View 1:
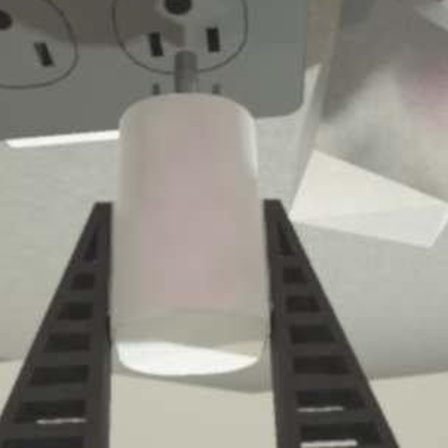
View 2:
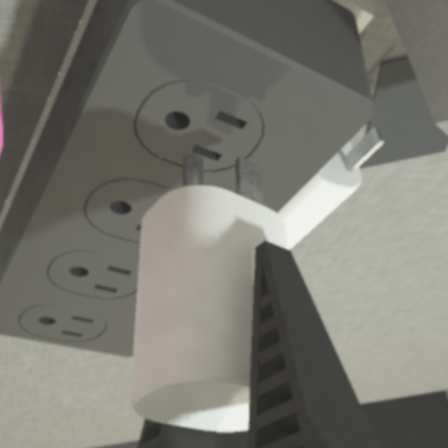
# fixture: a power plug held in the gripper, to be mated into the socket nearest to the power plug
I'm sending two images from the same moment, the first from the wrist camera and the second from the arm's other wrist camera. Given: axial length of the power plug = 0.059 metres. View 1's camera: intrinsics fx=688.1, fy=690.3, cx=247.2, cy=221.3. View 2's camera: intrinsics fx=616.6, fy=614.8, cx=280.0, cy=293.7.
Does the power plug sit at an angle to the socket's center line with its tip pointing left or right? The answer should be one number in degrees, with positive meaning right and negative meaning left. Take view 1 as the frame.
1

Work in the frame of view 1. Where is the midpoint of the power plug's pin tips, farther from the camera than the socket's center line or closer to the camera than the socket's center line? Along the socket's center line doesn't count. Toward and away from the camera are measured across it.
farther

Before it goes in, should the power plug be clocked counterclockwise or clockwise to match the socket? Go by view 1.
counterclockwise

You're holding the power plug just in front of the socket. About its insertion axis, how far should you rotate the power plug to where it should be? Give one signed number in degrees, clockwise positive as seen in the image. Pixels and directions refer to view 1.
-6°
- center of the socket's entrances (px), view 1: [181, 25]
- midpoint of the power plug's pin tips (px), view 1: [186, 76]
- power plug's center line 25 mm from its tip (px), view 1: [188, 176]
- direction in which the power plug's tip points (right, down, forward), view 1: [-0.06, -0.87, 0.49]
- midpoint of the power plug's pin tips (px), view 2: [214, 168]
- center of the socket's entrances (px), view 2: [199, 129]
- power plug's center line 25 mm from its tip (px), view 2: [215, 257]
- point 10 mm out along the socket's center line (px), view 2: [200, 160]
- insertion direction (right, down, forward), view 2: [-0.07, -0.86, 0.50]
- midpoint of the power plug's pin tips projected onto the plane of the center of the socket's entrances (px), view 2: [213, 134]
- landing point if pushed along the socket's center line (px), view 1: [184, 37]

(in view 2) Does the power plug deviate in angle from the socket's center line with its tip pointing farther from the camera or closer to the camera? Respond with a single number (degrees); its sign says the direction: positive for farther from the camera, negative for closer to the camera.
-1

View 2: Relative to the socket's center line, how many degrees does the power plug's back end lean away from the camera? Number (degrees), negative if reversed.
1
